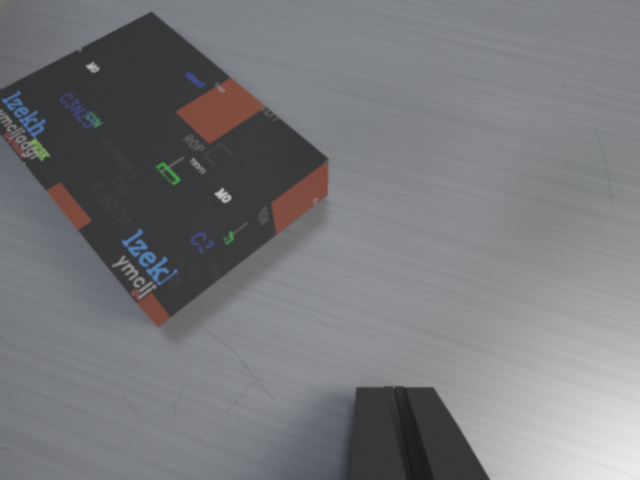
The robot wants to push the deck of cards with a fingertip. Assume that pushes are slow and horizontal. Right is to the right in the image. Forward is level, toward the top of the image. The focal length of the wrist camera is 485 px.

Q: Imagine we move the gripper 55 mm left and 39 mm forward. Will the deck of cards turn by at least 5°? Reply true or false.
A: true

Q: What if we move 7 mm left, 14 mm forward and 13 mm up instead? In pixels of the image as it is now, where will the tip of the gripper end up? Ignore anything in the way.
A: (361, 314)
